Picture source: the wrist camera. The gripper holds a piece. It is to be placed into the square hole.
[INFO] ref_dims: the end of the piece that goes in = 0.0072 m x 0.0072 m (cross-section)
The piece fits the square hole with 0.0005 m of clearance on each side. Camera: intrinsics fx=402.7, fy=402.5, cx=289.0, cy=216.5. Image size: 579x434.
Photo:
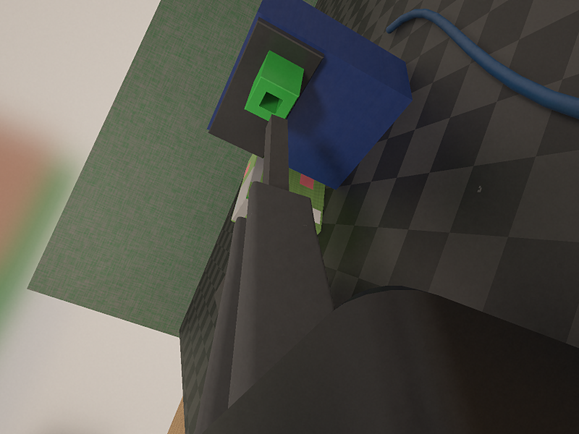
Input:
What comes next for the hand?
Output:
Tilt the piece's back end 6° to the left and 6° further from the camera, pivoting on its tip. Turn it 5° clockwise, as seen from its back end. Shift the piece 5 mm to the left and 1 mm nearer to the camera. Then slide it straight in.
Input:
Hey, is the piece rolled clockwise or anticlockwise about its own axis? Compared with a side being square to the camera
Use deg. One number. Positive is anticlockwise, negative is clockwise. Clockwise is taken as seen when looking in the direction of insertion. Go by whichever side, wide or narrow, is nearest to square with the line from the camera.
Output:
-20
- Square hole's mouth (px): (270, 103)
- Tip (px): (276, 124)
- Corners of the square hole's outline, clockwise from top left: (266, 91), (283, 100), (275, 114), (258, 106)
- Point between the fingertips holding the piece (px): (271, 213)
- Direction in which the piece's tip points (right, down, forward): [-0.01, -0.68, 0.74]
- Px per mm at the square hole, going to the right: 2.3
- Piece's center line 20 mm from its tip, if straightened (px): (269, 152)
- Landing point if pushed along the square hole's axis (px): (280, 107)
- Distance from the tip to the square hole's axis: 5 mm
